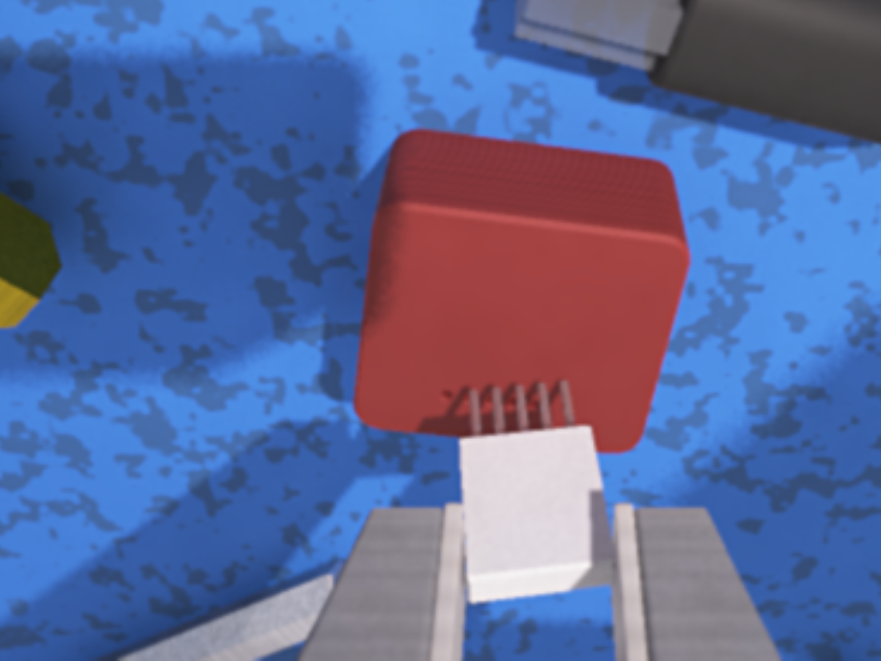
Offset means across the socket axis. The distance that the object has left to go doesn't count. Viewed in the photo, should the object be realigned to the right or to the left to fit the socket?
Left
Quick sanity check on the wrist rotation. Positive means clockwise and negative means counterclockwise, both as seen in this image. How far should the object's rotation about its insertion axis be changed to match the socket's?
9°
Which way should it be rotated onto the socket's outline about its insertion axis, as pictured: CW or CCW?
CW
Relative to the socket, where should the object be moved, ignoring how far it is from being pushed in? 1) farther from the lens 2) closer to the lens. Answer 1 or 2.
1
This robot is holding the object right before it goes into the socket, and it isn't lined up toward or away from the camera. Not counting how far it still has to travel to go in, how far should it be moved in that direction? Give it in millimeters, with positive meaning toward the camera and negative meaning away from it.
-3.4 mm
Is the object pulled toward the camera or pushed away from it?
pulled
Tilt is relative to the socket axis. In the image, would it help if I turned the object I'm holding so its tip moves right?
Yes
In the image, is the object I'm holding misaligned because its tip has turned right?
No
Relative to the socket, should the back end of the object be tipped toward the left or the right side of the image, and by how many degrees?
Toward the left side, 7 degrees
